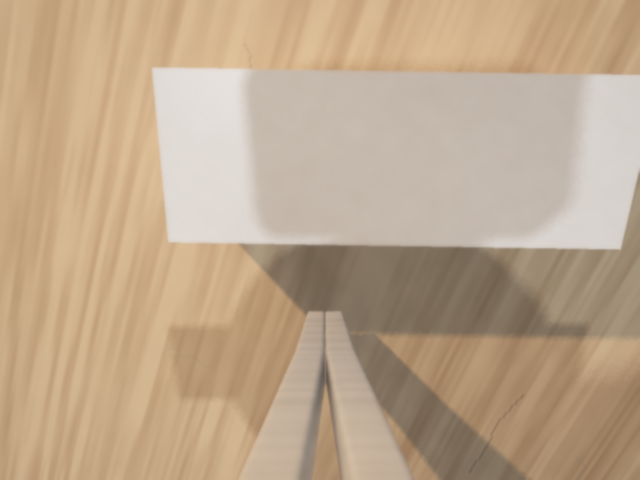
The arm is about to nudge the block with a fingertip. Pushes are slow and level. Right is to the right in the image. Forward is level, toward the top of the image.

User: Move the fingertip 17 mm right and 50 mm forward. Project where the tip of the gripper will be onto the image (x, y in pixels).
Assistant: [403, 120]

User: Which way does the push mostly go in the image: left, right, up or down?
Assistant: up

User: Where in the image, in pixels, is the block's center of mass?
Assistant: [389, 153]

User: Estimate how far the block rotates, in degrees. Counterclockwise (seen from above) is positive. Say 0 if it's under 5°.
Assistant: 0

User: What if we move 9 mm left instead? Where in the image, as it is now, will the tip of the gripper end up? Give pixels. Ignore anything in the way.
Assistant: [288, 327]

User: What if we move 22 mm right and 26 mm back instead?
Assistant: [406, 415]
